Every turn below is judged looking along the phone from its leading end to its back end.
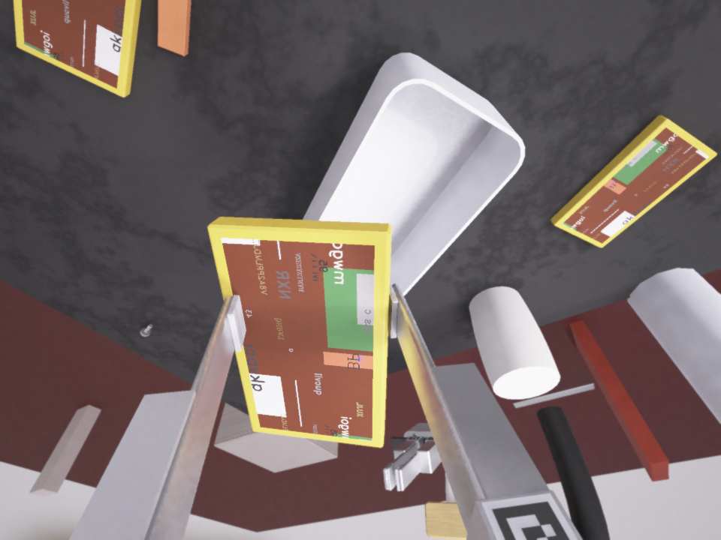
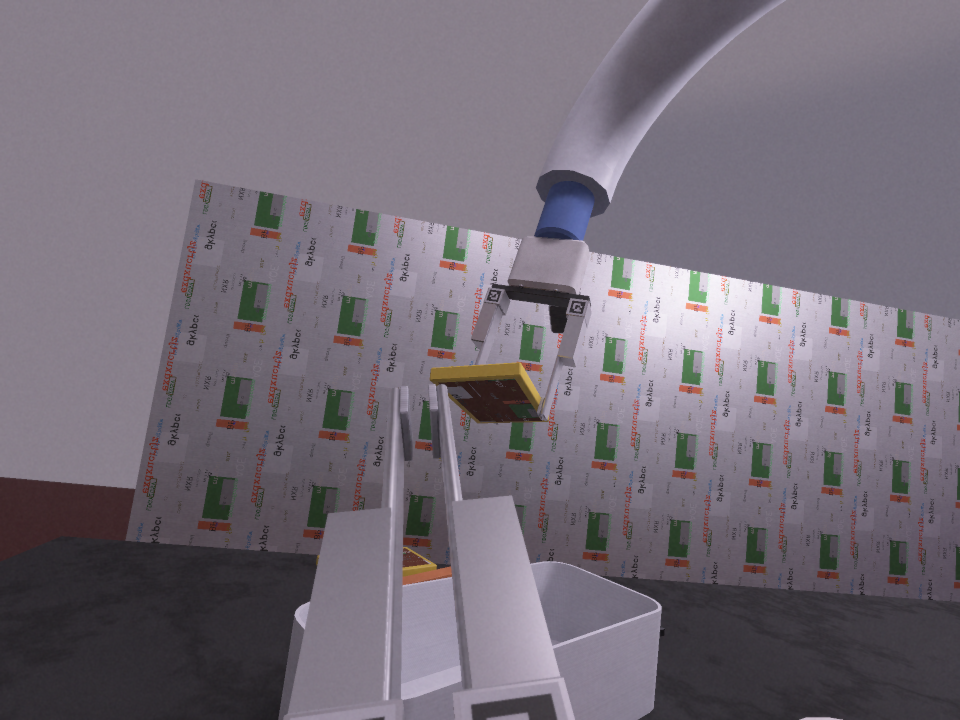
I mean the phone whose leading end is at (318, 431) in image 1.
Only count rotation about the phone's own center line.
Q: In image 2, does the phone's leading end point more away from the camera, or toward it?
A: toward
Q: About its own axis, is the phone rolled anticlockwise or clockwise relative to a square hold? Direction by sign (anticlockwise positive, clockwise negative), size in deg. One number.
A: 15
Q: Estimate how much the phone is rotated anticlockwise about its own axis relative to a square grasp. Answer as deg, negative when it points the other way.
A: 15
